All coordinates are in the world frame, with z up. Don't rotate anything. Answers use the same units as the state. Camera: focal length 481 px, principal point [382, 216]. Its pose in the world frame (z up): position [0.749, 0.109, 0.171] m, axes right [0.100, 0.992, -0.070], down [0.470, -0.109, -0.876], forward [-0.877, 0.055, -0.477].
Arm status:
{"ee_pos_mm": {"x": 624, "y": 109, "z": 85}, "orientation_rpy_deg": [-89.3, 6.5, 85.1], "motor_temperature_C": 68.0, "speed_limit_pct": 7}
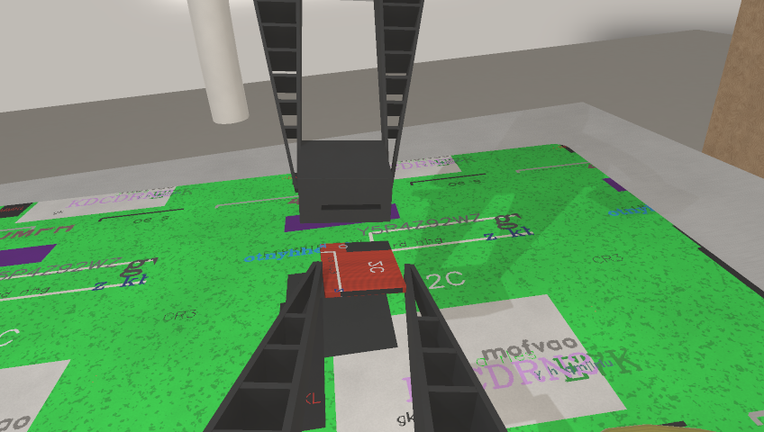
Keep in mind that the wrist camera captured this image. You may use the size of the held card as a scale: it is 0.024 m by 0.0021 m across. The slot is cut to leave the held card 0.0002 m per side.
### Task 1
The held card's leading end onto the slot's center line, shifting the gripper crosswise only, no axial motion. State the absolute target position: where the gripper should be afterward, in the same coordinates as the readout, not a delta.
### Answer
{"x": 624, "y": 109, "z": 82}
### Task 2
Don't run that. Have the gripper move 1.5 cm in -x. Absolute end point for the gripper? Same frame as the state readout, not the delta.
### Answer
{"x": 609, "y": 109, "z": 85}
